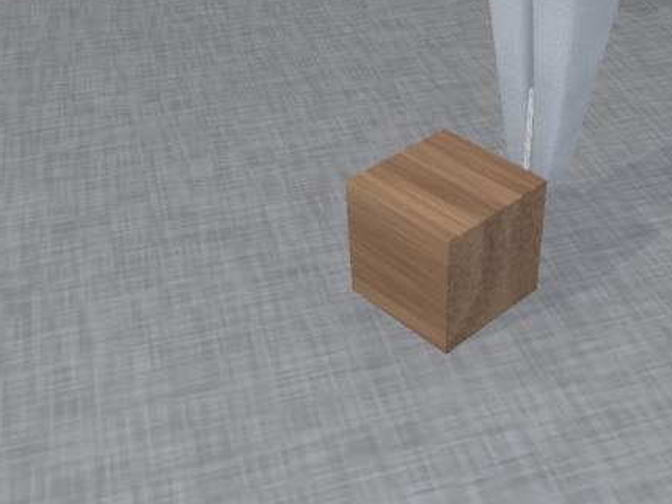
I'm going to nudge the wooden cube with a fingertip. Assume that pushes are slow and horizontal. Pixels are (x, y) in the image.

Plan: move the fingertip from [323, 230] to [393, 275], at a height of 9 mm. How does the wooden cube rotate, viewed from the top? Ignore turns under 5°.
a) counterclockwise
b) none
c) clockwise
a
